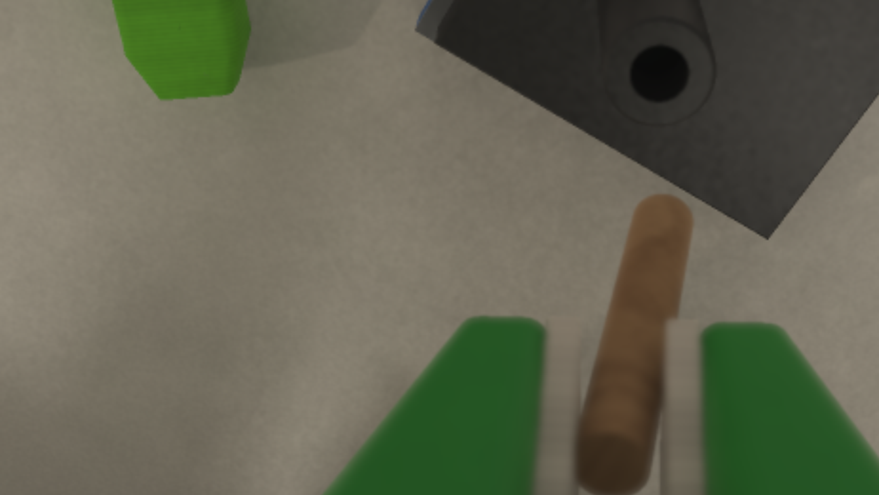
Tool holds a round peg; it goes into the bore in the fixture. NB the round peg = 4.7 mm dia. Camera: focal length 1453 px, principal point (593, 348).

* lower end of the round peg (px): (662, 221)
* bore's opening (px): (659, 74)
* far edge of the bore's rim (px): (663, 102)
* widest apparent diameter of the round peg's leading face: 61 px
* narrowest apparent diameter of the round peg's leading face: 55 px
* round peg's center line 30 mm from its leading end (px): (614, 443)
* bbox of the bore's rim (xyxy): [629, 45, 689, 102]
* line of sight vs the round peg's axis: 26°
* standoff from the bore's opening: 28 mm
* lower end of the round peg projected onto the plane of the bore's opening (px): (645, 95)
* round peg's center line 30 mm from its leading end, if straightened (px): (693, 438)
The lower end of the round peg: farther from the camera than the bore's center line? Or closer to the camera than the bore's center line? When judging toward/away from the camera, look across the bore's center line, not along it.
farther
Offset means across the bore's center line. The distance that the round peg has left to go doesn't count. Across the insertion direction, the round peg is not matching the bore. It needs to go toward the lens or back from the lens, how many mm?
Toward the lens, 2 mm.
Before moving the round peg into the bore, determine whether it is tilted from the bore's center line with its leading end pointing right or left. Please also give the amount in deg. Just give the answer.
right, 9°
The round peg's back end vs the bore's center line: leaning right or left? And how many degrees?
left, 9°
